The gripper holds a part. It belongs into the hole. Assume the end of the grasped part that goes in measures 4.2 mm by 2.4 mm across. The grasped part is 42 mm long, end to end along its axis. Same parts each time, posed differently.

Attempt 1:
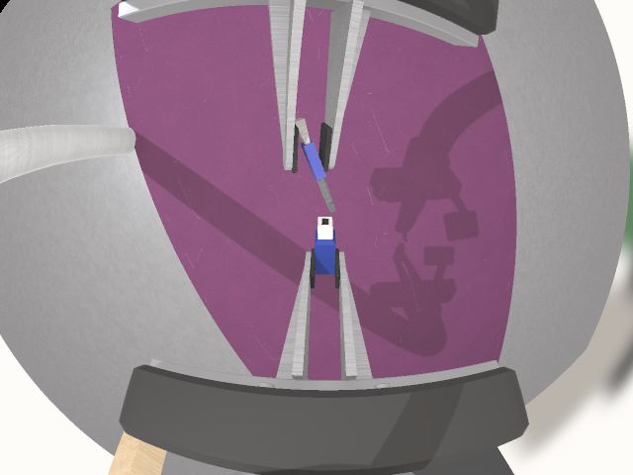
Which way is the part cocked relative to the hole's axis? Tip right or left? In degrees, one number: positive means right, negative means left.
19
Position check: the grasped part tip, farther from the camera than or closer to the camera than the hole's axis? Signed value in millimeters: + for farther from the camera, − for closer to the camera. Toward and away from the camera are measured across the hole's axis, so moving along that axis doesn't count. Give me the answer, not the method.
0
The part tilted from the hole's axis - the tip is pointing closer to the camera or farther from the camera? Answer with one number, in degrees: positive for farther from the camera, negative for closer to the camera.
-2
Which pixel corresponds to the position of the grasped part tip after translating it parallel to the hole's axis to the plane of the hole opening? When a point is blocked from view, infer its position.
(332, 221)

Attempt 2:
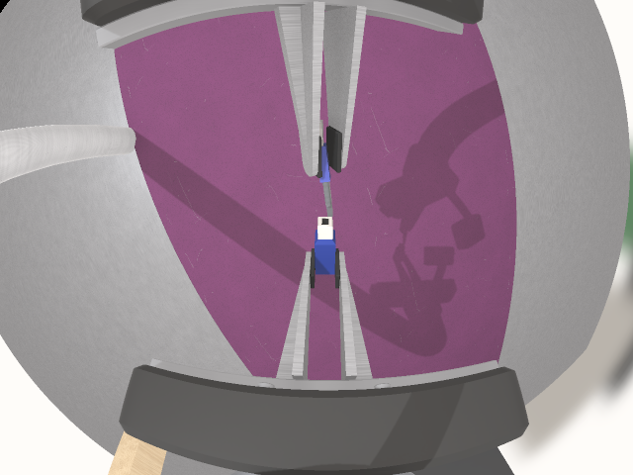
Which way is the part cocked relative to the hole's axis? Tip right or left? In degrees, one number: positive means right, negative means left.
8
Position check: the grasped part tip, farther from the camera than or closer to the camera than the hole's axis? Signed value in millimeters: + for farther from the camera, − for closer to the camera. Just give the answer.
1
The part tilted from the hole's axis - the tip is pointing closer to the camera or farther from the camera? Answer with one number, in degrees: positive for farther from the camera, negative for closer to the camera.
-6
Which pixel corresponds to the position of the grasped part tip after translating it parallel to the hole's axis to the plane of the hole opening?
(330, 219)

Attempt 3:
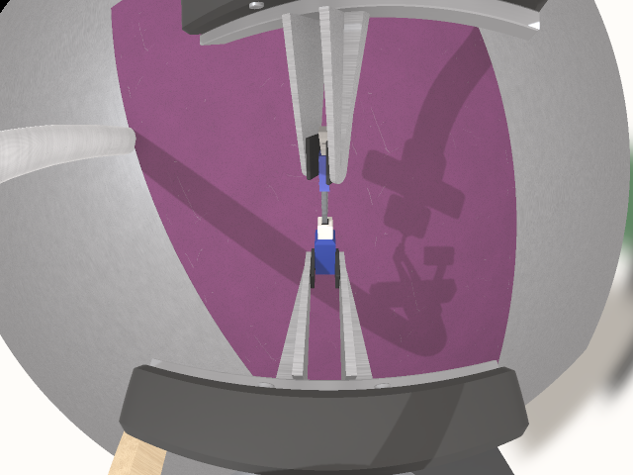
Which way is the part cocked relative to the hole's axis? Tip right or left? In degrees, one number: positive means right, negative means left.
1
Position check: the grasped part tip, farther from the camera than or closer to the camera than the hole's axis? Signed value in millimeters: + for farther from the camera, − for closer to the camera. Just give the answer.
0
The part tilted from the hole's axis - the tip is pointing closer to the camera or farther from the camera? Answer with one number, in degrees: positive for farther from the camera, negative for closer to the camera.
0
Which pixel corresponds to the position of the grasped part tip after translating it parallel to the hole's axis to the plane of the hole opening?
(324, 221)

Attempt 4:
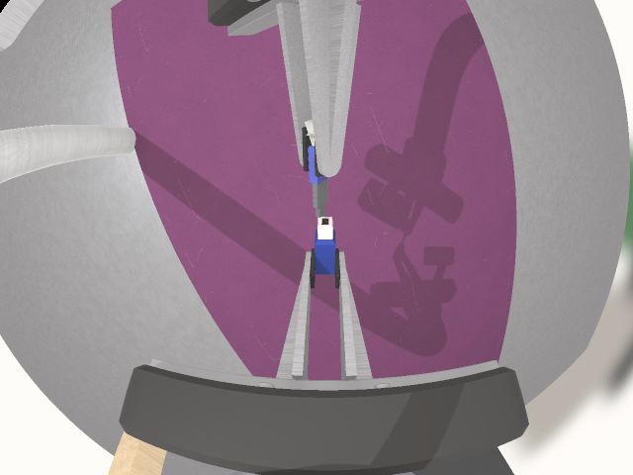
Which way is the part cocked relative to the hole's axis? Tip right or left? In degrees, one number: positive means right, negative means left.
0
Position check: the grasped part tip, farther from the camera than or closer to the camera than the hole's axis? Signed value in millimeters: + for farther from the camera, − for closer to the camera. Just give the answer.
-2
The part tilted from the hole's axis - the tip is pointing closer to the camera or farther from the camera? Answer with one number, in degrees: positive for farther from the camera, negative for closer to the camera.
2
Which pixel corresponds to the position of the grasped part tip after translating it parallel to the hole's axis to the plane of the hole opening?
(320, 223)

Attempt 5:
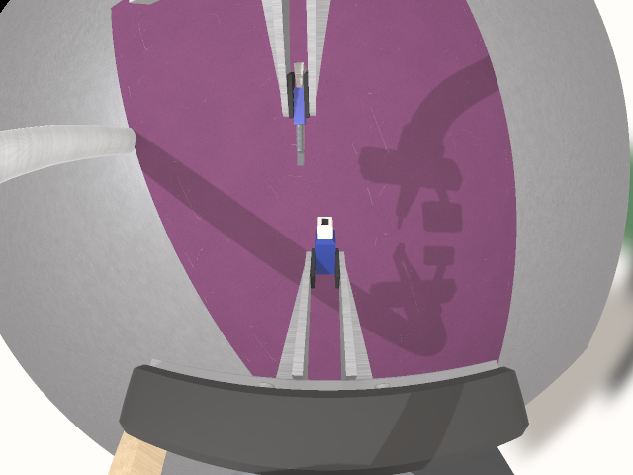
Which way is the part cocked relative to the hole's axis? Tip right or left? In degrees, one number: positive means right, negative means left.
-1
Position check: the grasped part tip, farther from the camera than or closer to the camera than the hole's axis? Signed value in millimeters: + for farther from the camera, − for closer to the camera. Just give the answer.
5
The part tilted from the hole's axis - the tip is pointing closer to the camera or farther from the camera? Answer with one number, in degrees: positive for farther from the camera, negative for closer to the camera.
-11
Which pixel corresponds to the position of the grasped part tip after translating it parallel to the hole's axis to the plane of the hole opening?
(303, 216)

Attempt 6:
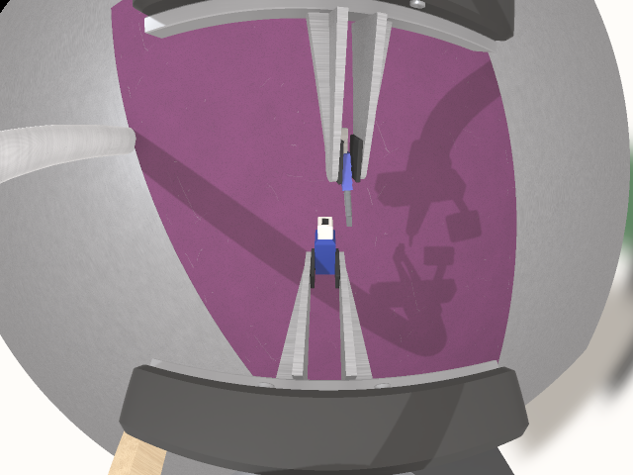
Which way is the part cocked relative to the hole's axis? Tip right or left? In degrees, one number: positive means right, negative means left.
6
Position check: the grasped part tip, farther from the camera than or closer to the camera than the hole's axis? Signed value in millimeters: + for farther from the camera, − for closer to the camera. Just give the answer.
-3
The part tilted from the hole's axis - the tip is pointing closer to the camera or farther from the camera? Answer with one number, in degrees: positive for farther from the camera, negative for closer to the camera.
-9
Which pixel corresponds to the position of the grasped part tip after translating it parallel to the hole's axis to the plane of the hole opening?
(349, 225)

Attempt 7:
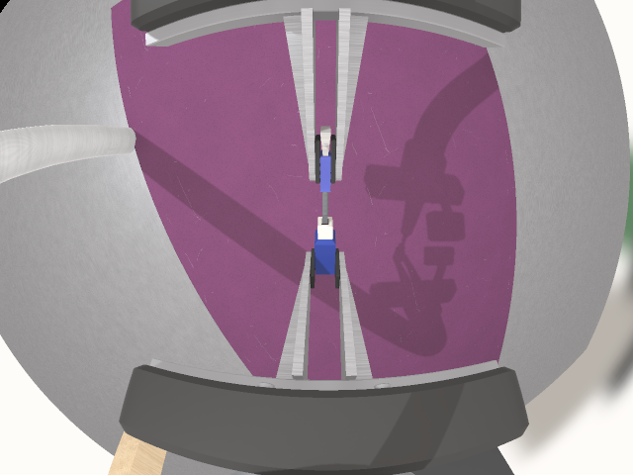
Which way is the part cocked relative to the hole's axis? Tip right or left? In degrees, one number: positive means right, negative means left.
0
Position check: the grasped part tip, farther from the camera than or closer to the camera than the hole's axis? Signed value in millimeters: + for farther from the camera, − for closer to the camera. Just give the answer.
0
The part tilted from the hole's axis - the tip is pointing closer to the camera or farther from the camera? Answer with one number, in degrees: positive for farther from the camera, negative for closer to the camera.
0
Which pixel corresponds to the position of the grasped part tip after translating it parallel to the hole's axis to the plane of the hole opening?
(325, 221)

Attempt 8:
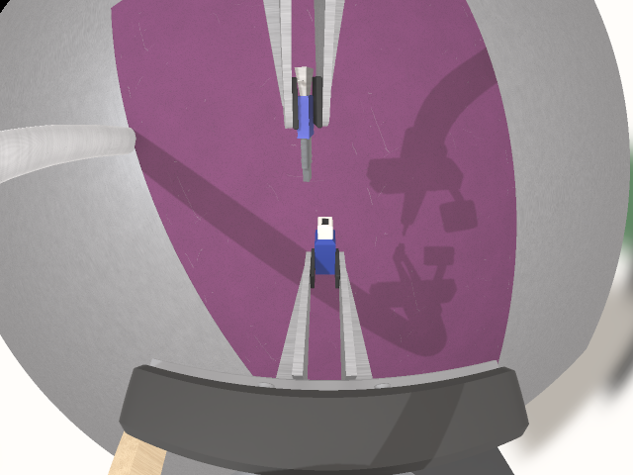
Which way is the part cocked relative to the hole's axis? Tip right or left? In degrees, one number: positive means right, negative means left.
0
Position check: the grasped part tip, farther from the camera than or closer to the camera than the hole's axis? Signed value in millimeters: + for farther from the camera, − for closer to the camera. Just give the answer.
-6
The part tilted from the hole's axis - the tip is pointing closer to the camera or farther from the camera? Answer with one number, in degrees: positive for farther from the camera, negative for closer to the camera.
-2
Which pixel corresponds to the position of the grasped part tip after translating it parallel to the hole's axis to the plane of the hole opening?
(309, 229)
